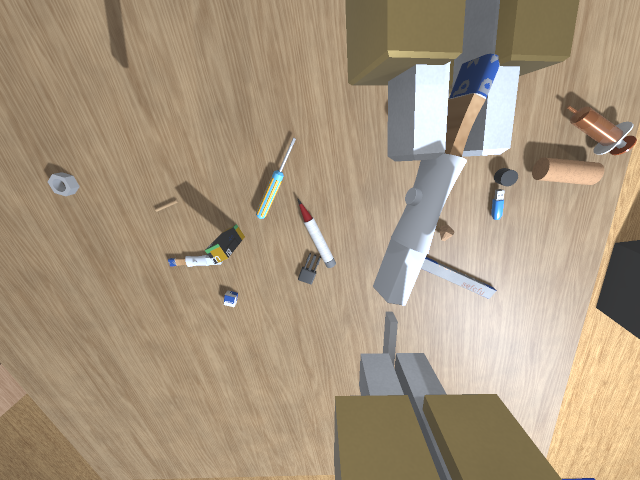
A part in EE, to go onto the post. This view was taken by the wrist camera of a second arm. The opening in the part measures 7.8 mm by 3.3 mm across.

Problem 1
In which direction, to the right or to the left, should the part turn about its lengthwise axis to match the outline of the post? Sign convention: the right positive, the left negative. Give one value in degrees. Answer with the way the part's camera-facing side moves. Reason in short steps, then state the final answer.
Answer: Across its leading end, its midline runs from (379, 294) to (396, 297)
Matched to the post, that would run from (378, 293) to (398, 298)
So it's rolled about 14° to the right
So: -14

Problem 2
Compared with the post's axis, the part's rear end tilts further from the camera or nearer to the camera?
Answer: further

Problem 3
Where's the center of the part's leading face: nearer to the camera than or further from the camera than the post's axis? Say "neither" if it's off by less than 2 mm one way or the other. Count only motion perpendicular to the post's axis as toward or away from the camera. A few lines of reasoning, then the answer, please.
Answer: Leading end at (388, 295), post at (391, 316)
Gap along the axis ≈ 8.4 mm
Pushed straight on, it lands at (386, 316)
Its miss has a component of 0.7 px nearer to the camera
Scale that way ≈ 1.42 px/mm
Offset = 0.7 / 1.42 = 0.5 mm
So: neither

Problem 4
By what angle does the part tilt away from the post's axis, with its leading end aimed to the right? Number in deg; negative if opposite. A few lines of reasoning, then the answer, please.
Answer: Leading end at (388, 295)
50 mm back along its center line: (443, 157)
If it were straight, that would be at (398, 150)
The difference has a component of 46.4 px to the right
At about 3.37 px/mm, that's 46.4 / 3.37 = 13.8 mm
Its rear end leans asin(13.8 / 50) = 16° that way, so its leading end points to the left
So: -16

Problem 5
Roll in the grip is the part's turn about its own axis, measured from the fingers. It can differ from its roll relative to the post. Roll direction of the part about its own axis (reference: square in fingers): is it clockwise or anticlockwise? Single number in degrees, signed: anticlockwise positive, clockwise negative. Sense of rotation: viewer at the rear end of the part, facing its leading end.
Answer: -1

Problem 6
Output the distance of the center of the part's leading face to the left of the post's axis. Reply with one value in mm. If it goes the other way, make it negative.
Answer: 1.7

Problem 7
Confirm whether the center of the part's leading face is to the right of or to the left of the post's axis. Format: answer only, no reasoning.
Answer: left
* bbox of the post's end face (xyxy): [385, 311, 398, 322]
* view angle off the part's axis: 70°
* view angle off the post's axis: 59°
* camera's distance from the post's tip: 10.7 cm
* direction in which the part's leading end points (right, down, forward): [-0.29, 0.93, 0.23]
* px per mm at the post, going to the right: 2.8
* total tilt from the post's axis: 17°
